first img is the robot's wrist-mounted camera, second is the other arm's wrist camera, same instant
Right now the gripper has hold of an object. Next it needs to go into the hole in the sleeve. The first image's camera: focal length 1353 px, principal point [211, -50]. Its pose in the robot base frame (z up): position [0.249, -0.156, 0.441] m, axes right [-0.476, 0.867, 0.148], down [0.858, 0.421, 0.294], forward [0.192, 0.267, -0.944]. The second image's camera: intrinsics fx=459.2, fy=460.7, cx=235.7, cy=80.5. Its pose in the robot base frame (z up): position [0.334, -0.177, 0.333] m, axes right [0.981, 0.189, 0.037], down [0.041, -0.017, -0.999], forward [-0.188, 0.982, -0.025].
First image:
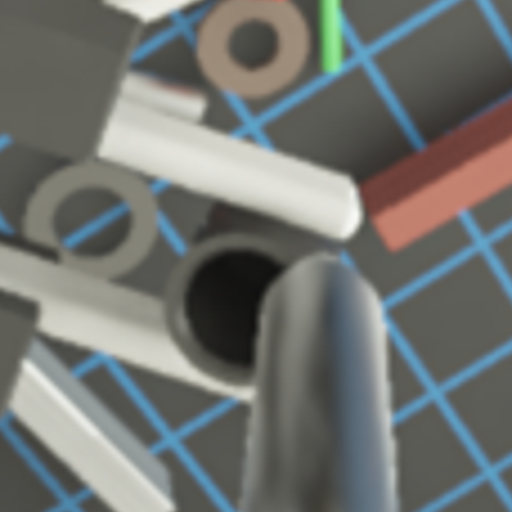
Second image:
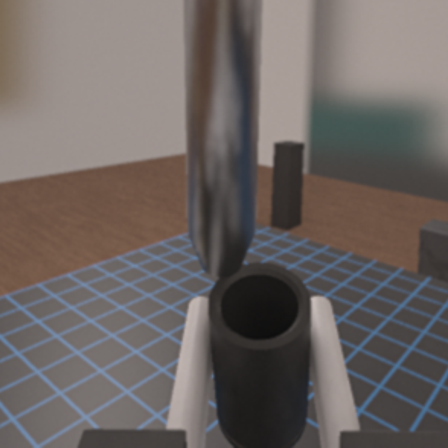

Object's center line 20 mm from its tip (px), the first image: [321, 364]
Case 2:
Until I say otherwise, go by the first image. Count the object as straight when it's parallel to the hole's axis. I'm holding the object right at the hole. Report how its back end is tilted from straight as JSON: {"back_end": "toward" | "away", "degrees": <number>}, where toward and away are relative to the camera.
{"back_end": "away", "degrees": 3}
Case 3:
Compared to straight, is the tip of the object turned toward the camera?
Yes
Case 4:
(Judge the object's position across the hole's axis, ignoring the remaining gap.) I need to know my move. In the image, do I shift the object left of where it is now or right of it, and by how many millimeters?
Left of it, 8.7 mm
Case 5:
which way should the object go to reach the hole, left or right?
left
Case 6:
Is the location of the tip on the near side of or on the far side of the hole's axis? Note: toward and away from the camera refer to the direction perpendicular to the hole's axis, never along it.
Near side
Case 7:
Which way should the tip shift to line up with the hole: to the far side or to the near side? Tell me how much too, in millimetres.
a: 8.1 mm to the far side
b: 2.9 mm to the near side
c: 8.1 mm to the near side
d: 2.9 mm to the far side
a
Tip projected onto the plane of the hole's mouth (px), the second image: [221, 269]
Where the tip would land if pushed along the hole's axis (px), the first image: [323, 282]
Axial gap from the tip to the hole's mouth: 1.8 mm
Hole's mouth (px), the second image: [259, 301]
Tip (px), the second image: [221, 263]
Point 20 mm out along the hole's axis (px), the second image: [257, 223]
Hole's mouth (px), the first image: [241, 311]
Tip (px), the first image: [322, 287]
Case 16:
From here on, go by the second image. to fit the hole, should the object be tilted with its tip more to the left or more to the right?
right
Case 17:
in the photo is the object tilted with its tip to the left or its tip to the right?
left
